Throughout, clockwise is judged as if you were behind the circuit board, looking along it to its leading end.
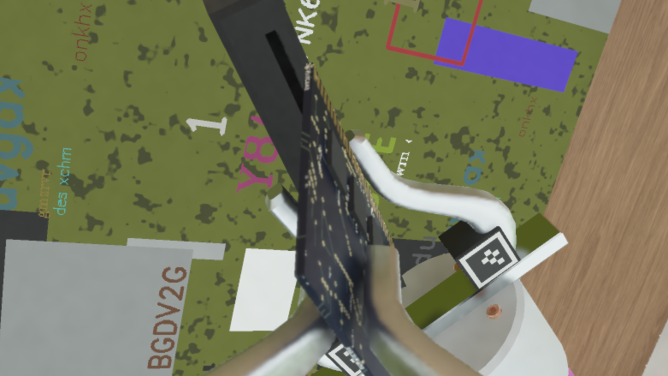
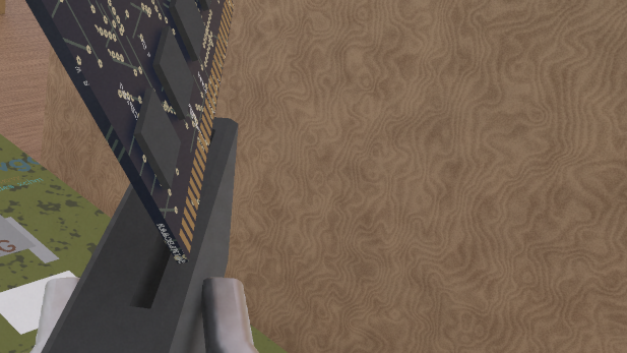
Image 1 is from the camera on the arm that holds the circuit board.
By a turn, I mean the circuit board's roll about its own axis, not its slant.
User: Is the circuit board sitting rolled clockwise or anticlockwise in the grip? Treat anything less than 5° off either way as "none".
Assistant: anticlockwise
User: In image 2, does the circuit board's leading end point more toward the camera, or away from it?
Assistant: away
